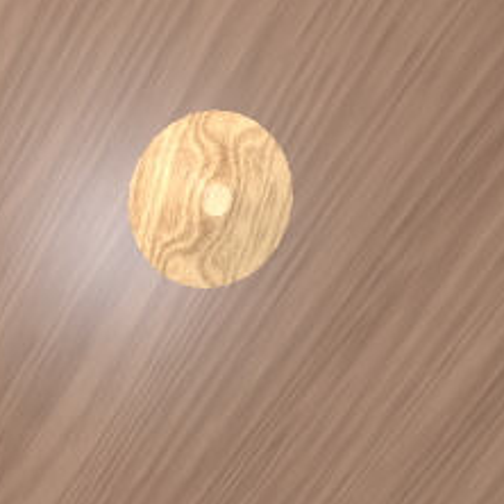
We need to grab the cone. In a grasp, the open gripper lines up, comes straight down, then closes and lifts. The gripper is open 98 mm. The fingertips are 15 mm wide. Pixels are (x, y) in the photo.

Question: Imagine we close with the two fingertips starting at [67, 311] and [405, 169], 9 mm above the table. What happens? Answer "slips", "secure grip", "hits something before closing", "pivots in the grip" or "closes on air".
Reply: slips
